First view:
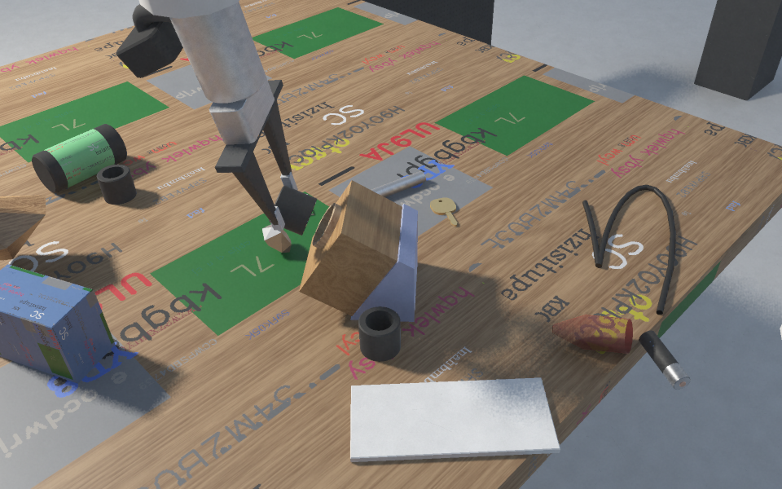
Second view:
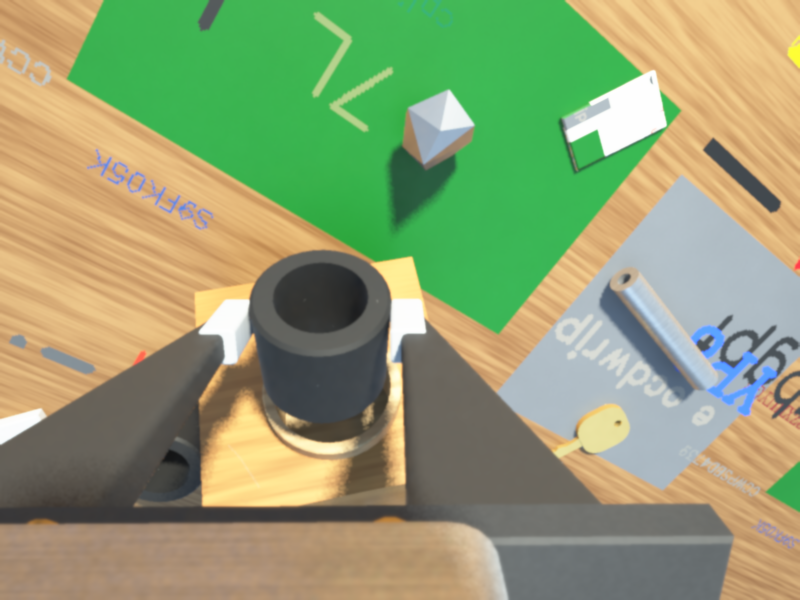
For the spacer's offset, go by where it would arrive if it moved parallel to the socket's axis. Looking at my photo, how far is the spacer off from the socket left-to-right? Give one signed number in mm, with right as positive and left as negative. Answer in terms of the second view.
-0.8 mm
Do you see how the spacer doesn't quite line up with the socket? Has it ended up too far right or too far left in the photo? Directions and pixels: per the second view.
It's ended up too far left.
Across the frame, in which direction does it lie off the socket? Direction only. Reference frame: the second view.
left
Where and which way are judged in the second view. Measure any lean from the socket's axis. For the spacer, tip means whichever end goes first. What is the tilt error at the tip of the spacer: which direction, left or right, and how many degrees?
Left, 6°
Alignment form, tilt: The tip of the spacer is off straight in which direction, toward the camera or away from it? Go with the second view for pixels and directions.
The tip is off straight by 9° toward the camera.
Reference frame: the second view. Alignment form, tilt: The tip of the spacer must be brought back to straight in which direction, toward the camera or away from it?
The tip must be brought back 9° away from the camera.
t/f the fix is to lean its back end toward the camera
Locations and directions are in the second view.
true
